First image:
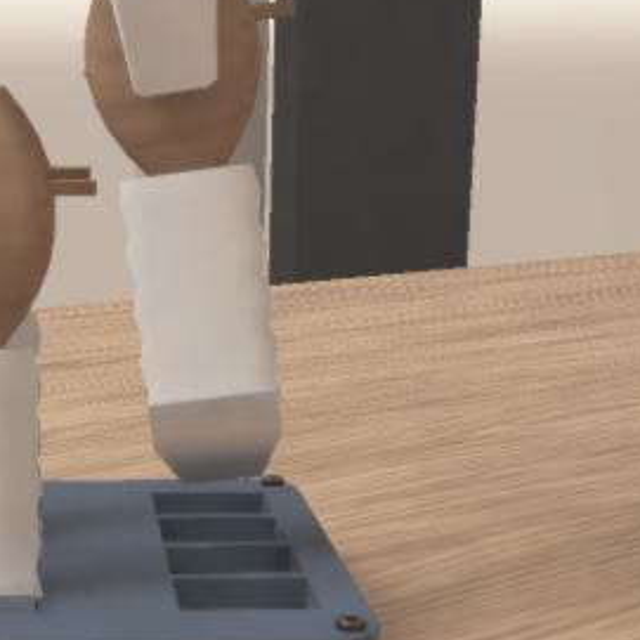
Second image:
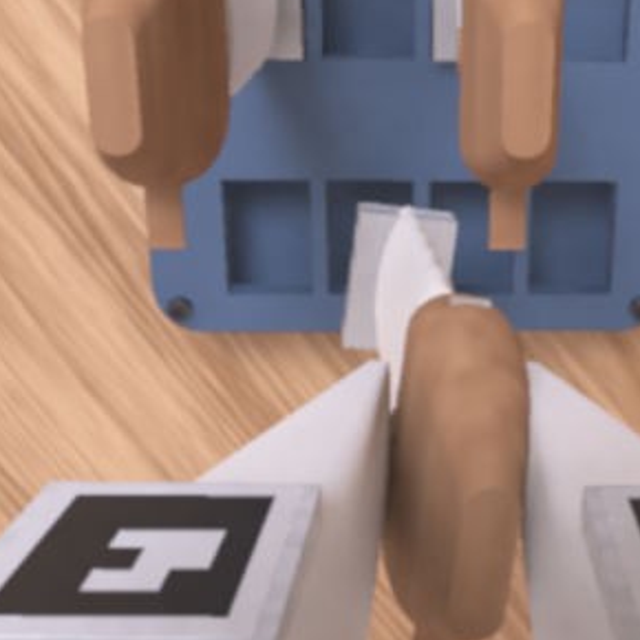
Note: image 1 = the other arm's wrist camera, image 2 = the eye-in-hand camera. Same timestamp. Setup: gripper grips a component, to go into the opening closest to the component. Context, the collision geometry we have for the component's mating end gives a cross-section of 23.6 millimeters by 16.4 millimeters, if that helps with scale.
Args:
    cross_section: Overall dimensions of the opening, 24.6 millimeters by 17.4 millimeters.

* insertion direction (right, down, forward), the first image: [0.00, 0.97, 0.25]
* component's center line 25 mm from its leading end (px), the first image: (207, 345)
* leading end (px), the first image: (224, 476)
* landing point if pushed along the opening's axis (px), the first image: (222, 551)
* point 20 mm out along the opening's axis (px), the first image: (234, 456)
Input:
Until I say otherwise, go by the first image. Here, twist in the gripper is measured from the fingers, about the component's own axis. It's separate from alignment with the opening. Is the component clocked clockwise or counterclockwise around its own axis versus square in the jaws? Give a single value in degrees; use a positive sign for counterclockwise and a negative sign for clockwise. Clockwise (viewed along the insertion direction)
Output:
-8
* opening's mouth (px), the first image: (232, 559)
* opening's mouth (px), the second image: (370, 238)
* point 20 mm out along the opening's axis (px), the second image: (364, 277)
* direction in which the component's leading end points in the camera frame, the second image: [-0.15, -0.16, 0.98]
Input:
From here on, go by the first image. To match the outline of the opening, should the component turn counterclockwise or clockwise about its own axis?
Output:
counterclockwise
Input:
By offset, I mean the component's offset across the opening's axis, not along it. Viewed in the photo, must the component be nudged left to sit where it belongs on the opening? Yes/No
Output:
No
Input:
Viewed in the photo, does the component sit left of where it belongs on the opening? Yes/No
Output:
Yes
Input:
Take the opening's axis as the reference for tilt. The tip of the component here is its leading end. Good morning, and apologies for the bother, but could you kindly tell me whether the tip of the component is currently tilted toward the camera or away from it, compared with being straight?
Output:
Toward
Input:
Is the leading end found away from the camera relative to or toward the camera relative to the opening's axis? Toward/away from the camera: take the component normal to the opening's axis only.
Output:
away
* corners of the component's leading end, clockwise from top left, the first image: (187, 476), (263, 467), (262, 476), (184, 485)
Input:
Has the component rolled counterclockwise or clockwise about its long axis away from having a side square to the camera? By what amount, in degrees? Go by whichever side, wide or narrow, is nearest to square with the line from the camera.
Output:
3 degrees clockwise
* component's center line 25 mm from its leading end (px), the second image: (405, 301)
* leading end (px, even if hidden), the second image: (393, 261)
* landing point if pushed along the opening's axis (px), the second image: (395, 232)
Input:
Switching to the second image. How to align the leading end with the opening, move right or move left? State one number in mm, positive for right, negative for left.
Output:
-4.8
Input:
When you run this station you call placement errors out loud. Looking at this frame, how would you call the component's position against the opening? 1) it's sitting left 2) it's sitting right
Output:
2
